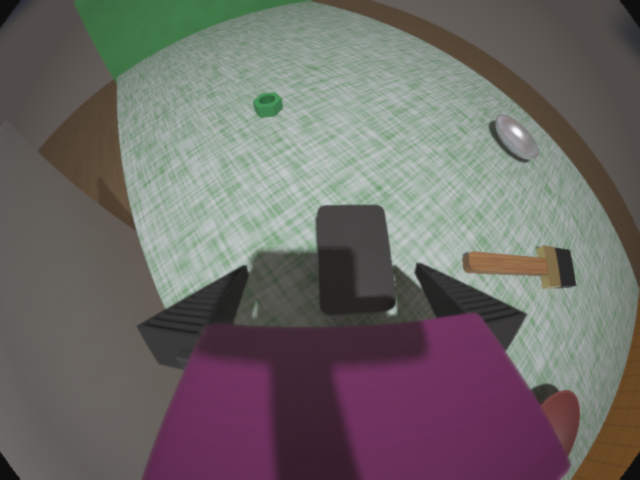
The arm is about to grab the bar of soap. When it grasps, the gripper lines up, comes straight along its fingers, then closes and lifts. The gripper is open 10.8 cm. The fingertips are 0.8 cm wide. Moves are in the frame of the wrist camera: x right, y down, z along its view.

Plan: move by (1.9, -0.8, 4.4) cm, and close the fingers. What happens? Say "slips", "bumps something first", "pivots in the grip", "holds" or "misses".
holds
